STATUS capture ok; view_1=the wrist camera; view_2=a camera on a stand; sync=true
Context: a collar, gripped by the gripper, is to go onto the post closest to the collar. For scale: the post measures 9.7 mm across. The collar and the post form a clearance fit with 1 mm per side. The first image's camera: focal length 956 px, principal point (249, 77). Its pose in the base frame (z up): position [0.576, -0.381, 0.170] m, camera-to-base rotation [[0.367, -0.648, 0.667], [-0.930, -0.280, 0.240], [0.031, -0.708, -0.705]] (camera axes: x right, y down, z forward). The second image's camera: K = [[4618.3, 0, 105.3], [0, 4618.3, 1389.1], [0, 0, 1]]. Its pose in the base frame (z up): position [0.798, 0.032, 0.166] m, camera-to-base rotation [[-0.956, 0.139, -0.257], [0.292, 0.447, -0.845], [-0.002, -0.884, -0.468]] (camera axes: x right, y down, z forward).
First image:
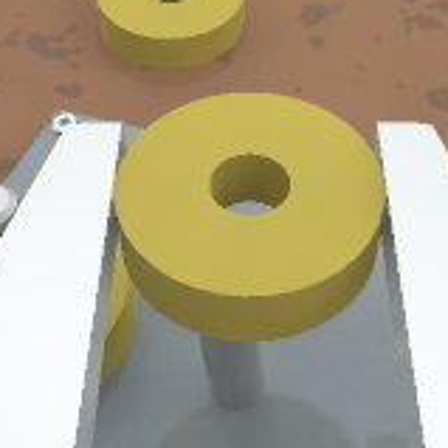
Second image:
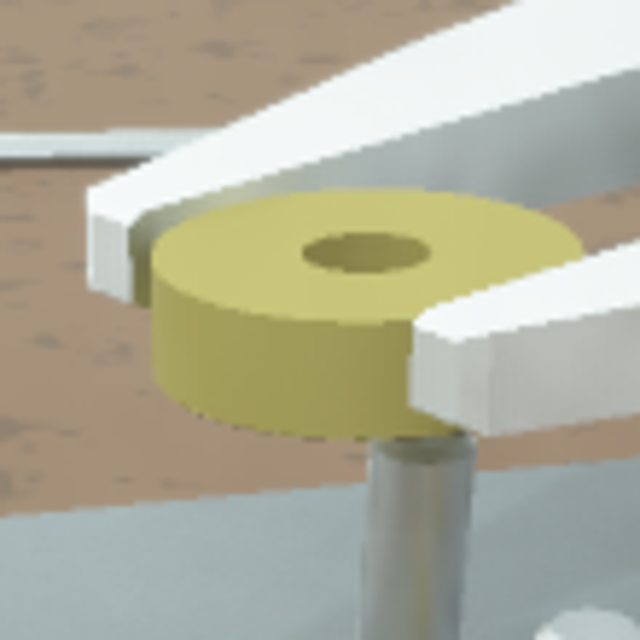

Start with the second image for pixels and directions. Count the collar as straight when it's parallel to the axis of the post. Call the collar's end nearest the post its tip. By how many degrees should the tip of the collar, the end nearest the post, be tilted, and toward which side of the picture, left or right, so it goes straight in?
4° to the left
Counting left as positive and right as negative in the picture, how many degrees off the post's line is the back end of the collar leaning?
4°
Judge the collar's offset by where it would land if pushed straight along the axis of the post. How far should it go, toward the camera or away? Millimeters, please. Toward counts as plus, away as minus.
+2.6 mm
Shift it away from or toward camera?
Toward
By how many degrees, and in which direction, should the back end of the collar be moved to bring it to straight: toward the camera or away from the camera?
4°, toward the camera
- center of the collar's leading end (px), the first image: (249, 231)
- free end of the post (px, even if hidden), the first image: (214, 264)
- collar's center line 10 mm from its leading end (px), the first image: (249, 186)
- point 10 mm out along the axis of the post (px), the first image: (206, 221)
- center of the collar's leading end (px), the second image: (366, 368)
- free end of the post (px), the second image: (424, 430)
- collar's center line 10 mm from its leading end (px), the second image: (366, 259)
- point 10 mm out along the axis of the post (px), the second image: (432, 324)
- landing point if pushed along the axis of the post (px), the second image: (362, 414)
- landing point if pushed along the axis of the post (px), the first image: (252, 249)
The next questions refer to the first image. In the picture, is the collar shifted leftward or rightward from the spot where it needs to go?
It's shifted rightward.
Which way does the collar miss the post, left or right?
right
